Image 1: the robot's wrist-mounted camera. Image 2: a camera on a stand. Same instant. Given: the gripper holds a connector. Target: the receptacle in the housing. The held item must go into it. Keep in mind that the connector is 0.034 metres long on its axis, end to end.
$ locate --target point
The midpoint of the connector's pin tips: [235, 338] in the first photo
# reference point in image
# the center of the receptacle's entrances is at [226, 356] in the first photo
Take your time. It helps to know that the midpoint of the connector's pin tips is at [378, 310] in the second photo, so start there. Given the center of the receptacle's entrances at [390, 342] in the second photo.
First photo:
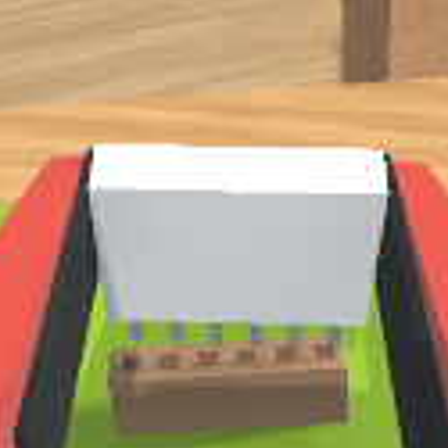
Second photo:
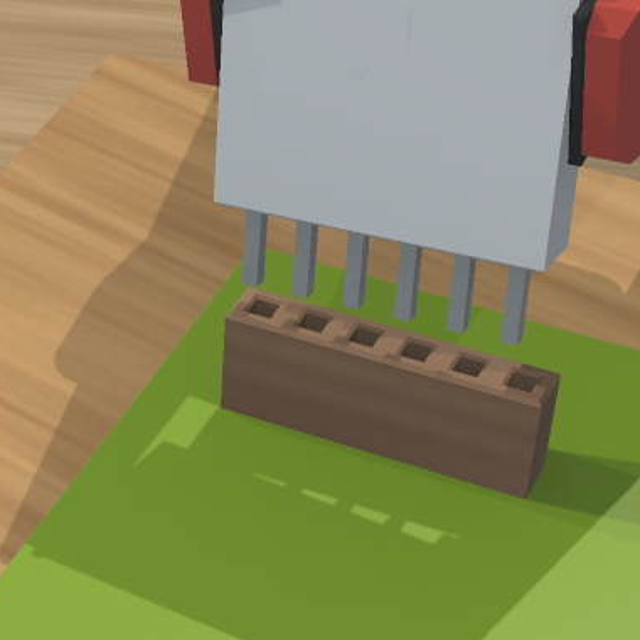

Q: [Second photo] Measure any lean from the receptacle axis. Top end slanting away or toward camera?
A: away
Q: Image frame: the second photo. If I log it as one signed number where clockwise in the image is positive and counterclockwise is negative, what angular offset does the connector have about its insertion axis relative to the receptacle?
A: 2.4°
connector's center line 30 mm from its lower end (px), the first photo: [237, 191]
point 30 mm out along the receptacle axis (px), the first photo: [206, 178]
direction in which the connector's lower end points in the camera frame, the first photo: [0.00, 0.74, 0.67]
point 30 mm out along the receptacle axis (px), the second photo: [423, 54]
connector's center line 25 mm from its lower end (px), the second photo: [403, 44]
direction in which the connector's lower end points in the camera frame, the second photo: [0.01, 0.84, 0.55]
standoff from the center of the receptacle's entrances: 3 mm
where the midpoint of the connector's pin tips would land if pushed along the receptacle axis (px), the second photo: [375, 338]
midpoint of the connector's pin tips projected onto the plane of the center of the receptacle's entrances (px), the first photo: [237, 355]
